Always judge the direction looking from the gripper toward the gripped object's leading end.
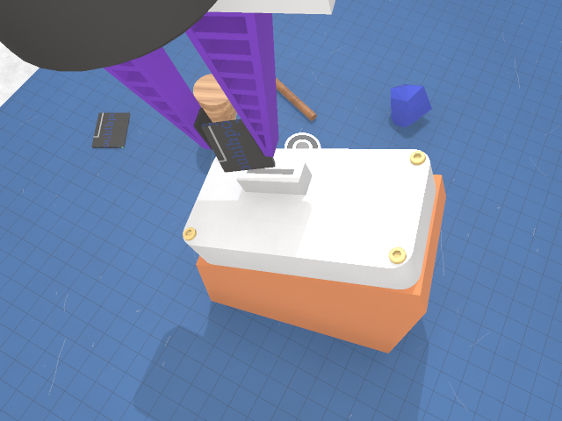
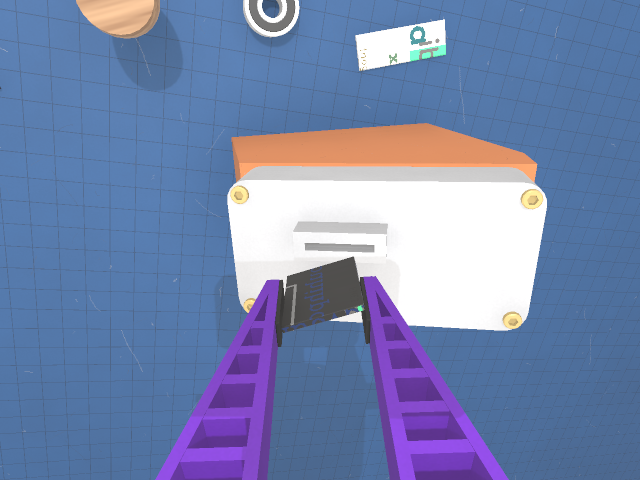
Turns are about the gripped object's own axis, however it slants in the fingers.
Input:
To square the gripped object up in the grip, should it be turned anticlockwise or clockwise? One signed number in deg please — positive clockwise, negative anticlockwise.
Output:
16
